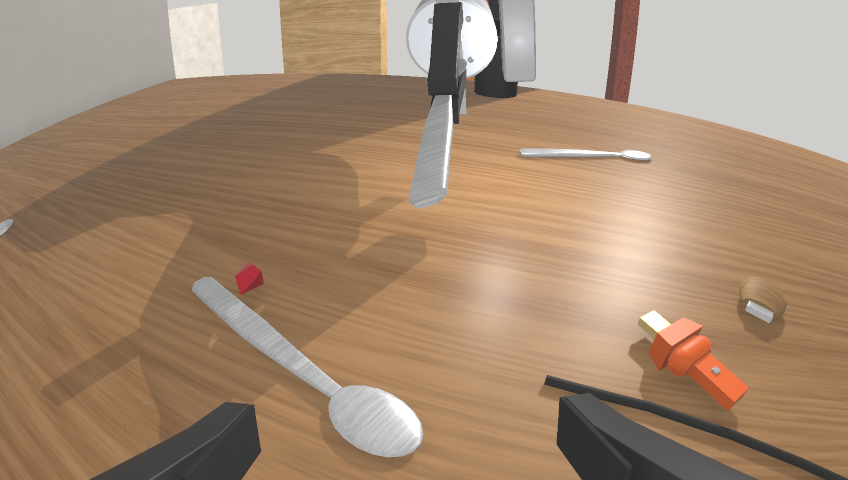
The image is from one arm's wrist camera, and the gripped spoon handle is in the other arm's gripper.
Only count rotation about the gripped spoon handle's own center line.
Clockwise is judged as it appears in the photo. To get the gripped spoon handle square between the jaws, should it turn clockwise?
Yes

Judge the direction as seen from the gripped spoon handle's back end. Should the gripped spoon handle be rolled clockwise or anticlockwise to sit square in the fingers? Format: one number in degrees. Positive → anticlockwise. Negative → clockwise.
20

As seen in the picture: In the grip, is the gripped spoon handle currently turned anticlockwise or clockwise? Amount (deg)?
Anticlockwise, 20°

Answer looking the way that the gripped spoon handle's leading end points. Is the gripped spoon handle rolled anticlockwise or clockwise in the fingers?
Clockwise

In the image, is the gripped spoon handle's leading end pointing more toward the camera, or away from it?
Toward
